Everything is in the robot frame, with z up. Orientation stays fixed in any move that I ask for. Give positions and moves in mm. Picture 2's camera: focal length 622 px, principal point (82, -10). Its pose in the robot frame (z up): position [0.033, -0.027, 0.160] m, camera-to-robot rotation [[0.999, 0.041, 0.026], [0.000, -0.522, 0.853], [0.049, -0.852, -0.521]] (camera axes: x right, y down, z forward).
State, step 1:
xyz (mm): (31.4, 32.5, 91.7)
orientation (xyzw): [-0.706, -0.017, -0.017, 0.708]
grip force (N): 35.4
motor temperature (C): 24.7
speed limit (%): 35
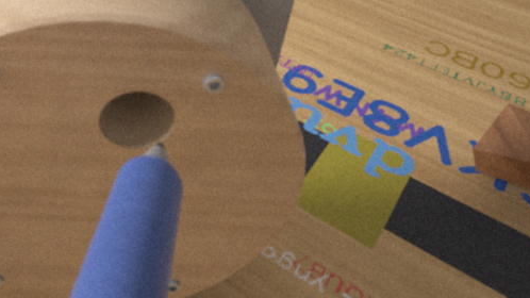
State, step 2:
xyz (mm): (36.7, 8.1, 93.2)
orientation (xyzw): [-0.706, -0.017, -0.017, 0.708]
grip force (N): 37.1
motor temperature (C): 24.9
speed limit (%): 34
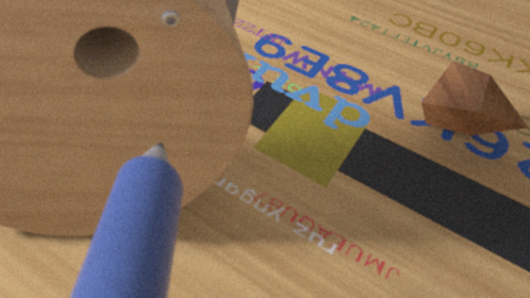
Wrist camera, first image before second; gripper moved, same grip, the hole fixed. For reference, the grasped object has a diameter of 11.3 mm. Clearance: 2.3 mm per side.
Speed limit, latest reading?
34%
